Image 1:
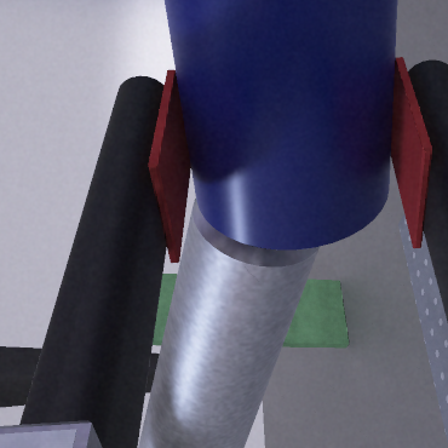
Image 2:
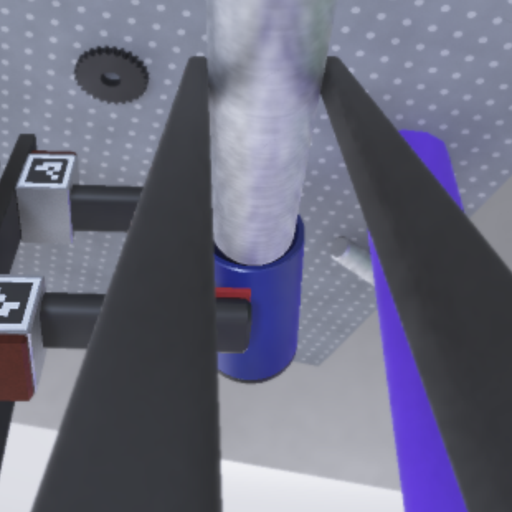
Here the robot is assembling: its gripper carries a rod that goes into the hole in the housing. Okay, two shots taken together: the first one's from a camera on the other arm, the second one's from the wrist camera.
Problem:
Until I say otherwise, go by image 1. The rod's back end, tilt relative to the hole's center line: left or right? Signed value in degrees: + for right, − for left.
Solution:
-17
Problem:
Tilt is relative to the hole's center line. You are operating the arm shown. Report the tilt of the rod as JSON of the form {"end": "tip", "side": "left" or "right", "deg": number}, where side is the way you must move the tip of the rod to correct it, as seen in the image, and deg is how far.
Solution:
{"end": "tip", "side": "left", "deg": 17}
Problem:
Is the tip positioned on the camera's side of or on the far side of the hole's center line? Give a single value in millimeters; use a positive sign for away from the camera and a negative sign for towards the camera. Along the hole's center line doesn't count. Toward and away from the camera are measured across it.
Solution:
+0.5
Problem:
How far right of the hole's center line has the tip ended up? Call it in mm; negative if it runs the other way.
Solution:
-5.5
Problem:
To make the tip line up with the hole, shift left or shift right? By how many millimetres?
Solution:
Right, 5.5 mm
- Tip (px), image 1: (261, 209)
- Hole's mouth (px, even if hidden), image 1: (292, 185)
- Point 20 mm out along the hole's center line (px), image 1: (297, 271)
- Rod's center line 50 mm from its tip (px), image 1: (208, 387)
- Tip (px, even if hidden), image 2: (252, 227)
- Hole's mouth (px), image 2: (249, 226)
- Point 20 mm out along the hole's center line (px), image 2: (249, 172)
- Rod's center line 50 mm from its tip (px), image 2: (260, 117)
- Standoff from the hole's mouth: 5.1 mm
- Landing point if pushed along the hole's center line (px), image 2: (251, 241)
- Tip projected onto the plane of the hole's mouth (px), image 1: (259, 186)
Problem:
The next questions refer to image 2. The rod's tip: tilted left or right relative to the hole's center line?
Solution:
Left
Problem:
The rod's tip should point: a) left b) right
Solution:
b
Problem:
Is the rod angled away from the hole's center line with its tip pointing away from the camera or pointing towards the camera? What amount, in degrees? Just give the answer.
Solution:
Away, 17 degrees
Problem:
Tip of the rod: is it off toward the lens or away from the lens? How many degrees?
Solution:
Away from the lens, 17°
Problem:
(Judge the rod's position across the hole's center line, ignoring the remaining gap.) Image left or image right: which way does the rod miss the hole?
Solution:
Image right
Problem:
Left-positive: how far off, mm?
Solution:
-0.8 mm
